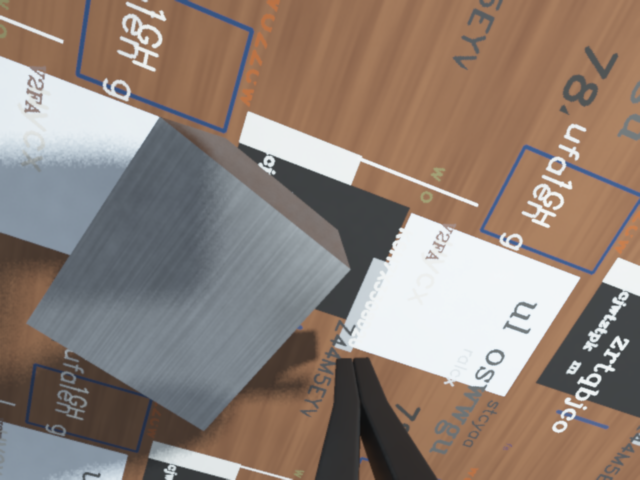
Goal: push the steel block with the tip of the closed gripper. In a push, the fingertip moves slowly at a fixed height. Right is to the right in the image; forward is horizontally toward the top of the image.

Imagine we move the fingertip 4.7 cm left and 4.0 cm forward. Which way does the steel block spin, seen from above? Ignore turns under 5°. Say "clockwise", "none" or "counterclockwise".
none

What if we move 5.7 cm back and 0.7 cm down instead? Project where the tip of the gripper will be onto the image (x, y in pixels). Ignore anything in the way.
(347, 471)

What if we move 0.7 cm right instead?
(372, 375)

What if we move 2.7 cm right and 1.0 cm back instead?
(423, 397)

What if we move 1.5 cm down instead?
(349, 350)
